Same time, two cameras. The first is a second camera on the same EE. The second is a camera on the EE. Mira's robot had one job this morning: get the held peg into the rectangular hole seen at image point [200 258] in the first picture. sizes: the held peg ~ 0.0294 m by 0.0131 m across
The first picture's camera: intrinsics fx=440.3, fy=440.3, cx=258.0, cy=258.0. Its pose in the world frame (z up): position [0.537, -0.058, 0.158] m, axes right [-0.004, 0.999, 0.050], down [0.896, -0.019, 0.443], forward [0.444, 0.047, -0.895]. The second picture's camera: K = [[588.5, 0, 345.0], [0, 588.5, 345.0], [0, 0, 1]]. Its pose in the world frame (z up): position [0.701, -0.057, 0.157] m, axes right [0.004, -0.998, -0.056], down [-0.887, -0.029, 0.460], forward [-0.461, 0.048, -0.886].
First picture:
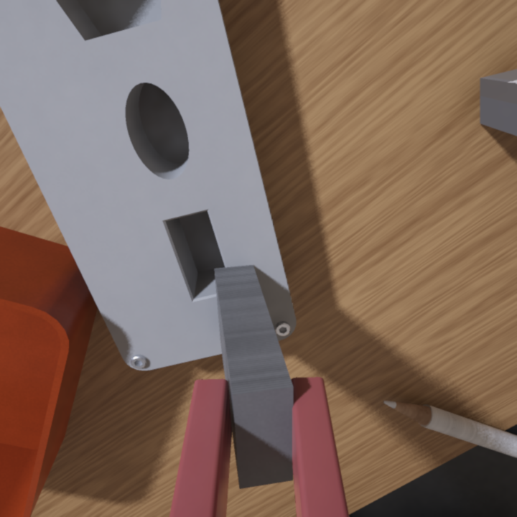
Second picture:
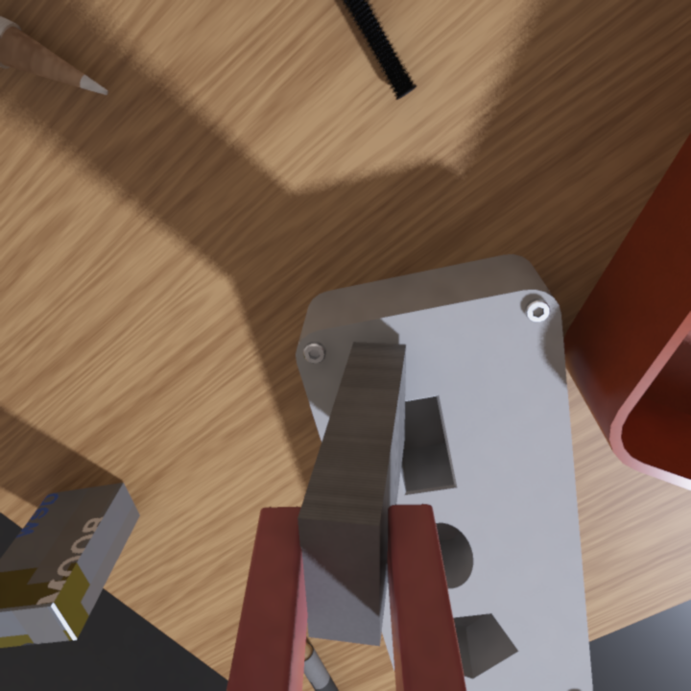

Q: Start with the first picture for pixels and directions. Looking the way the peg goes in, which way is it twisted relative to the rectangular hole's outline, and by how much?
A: Clockwise, 12.0°
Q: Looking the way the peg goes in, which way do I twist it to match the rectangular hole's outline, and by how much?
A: Counterclockwise, 12.0°
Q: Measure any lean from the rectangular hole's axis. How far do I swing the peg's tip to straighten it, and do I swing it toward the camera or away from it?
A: 1.6°, toward the camera
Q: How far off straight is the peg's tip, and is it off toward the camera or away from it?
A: 1.6°, away from the camera
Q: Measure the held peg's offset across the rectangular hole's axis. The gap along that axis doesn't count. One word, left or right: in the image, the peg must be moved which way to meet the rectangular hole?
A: left
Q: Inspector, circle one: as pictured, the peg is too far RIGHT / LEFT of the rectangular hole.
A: Right
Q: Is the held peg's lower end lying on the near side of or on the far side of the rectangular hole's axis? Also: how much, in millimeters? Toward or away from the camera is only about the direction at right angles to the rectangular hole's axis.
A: 17 mm to the far side
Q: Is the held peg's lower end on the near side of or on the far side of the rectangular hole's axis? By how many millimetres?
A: 17 mm to the far side
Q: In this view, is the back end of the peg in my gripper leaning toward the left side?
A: No
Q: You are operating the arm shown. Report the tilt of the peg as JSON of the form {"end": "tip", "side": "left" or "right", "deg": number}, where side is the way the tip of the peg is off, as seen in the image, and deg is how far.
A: {"end": "tip", "side": "left", "deg": 5.8}
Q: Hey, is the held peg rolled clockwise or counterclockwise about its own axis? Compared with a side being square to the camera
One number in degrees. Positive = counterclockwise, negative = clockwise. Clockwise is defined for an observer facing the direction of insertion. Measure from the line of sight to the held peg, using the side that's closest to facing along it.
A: -7.2
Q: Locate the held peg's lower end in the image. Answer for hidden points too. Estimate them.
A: [236, 304]
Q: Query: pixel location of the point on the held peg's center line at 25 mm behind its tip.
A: [245, 347]
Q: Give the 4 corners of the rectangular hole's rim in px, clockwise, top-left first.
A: [165, 222], [207, 211], [232, 291], [193, 300]
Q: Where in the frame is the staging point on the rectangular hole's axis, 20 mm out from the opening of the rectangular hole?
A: [195, 288]
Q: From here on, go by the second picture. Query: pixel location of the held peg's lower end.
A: [379, 393]
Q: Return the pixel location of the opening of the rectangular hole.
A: [420, 447]
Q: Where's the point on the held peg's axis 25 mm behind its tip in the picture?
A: [367, 454]
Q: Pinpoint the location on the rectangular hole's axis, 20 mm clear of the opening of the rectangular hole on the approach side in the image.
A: [425, 498]
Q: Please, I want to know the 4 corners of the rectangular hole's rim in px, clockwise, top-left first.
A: [384, 406], [436, 397], [454, 486], [405, 493]
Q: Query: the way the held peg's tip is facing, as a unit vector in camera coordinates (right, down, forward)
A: [0.16, -0.47, 0.87]
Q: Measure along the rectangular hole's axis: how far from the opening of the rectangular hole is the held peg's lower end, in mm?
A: 1 mm
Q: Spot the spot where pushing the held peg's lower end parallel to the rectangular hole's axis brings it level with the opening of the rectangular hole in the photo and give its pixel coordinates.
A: [379, 391]
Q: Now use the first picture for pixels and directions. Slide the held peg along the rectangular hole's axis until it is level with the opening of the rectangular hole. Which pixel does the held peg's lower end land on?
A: [236, 302]
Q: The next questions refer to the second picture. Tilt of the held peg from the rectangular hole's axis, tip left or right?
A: Right
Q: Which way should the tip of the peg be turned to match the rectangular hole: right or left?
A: Left
